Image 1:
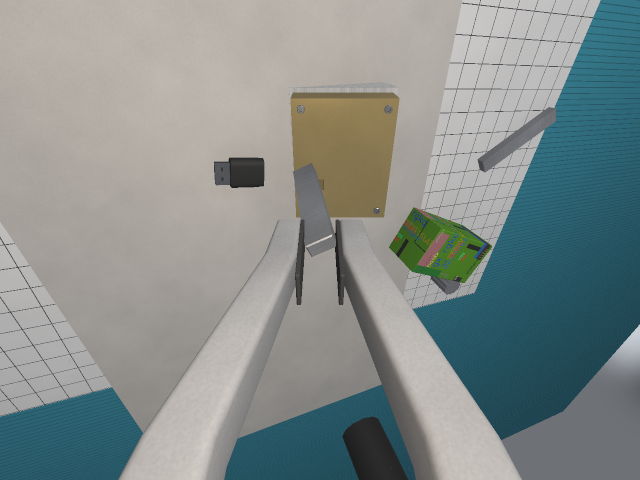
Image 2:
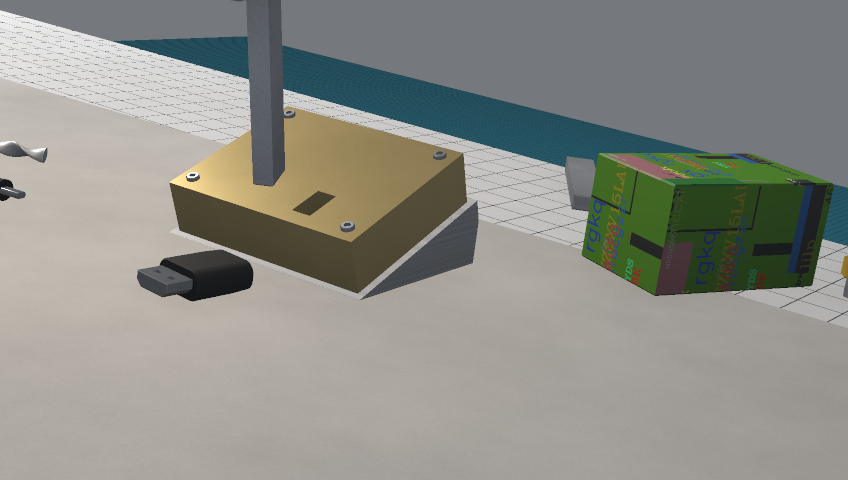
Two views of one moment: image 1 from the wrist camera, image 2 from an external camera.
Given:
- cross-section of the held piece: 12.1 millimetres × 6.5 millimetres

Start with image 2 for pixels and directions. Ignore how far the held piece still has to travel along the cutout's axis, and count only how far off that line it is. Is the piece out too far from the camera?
Yes

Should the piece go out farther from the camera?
No

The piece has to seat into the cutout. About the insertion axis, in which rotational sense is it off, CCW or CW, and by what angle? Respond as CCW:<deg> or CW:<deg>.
CCW:23.9

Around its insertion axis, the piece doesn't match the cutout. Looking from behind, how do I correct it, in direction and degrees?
Clockwise by 23.9°

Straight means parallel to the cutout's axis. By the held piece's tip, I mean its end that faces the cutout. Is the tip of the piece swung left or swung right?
It's swung left.

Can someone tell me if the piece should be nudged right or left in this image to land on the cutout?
It should be nudged right.

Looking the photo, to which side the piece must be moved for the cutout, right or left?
Right

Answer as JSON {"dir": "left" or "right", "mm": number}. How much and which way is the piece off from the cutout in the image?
{"dir": "left", "mm": 12.3}

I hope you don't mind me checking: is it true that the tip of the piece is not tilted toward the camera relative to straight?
No

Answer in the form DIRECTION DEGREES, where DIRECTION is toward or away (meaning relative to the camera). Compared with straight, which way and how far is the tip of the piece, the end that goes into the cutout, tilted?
toward 4.1

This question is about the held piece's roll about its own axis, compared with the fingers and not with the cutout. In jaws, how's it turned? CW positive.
-23.7°

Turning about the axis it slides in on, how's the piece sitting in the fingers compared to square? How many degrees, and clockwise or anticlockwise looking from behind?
23.7 degrees anticlockwise
